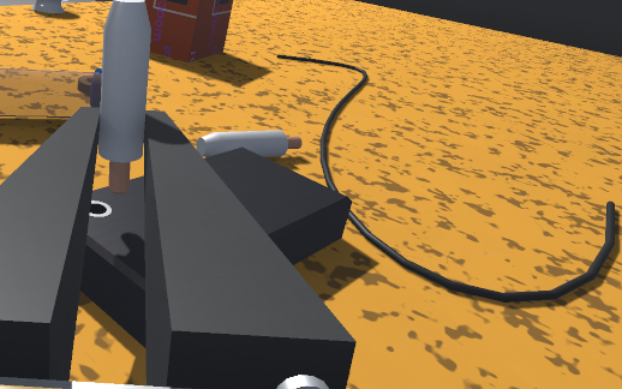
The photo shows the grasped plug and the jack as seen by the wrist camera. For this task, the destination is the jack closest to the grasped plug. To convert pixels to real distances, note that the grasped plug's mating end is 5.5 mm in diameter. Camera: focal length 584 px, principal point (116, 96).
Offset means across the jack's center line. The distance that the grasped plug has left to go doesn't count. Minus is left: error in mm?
5.3 mm
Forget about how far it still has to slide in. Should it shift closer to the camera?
No
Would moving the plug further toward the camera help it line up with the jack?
No
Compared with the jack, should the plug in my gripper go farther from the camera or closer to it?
It should go farther from the camera.
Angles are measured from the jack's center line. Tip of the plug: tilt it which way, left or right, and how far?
5° to the left
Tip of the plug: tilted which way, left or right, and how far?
5° to the right
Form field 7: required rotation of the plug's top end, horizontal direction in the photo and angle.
Right, 5°
